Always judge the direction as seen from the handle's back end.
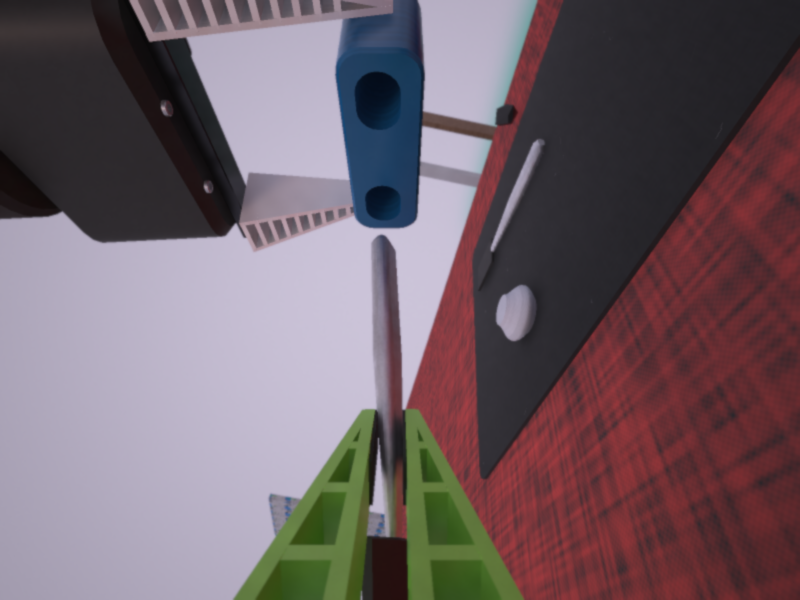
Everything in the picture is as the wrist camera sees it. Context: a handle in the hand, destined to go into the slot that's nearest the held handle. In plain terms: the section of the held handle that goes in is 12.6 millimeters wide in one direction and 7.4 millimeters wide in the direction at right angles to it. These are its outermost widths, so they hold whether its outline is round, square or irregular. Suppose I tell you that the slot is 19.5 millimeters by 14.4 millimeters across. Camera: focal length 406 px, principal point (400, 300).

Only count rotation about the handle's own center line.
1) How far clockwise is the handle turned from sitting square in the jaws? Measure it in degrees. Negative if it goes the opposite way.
-24

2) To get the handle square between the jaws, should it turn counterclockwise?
no
